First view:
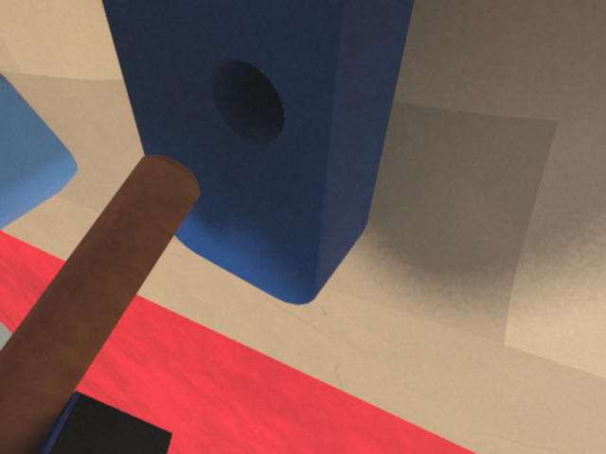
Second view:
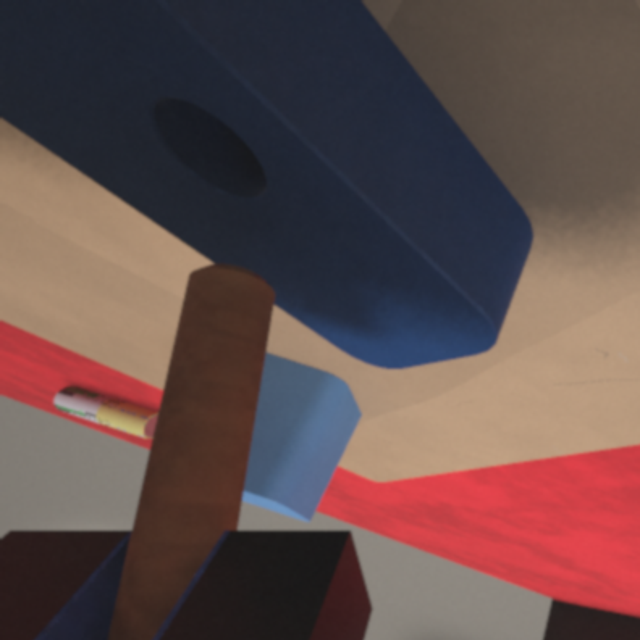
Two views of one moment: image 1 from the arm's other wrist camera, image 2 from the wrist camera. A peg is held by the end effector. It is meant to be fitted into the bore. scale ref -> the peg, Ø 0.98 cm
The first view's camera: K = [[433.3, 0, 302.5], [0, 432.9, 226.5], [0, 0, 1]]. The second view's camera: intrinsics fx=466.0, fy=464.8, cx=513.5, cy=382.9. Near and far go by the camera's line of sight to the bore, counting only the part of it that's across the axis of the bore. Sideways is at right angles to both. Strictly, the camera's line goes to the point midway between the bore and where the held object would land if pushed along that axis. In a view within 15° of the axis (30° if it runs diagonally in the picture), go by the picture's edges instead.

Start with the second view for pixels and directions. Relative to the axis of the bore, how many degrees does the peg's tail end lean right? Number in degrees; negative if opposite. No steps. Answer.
+19
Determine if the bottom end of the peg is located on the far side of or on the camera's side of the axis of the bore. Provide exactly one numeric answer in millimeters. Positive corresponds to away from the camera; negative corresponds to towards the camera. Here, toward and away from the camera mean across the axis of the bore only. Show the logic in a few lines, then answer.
The second view: leading end at (235, 277), bore at (211, 154)
The first view: leading end at (176, 170), bore at (246, 105)
Let g be the gap along the axis, d the offset away from the second view's camera, and s the offset to the right in the second view
s ≈ 9.7 mm
In the second view it looks 10.4 mm out along the axis: 0.85 g + 0.53 d - 0.04 s = 10.4
In the first view it looks 1.7 mm across the axis (down is positive): -0.64 d + 0.76 s = 1.7
Solving: g = 7.2 mm, d = 8.9 mm
Answer: +8.9
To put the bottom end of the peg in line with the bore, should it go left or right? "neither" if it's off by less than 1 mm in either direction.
left
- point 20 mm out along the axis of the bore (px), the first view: (134, 185)
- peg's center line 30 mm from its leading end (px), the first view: (47, 357)
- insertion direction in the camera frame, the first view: [0.53, -0.60, 0.60]
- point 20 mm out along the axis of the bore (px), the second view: (90, 286)
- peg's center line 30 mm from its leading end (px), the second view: (190, 512)
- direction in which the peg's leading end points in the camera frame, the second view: [0.00, -0.96, 0.29]
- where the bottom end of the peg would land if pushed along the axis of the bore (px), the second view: (264, 238)
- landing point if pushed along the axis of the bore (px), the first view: (208, 146)
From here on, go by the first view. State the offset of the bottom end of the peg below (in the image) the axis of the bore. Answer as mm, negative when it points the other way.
+1.5
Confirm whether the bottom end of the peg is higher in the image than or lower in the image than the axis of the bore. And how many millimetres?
lower, 1.5 mm
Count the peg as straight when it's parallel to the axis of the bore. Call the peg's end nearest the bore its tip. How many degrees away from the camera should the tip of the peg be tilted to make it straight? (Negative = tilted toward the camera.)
9°
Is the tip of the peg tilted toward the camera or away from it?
toward
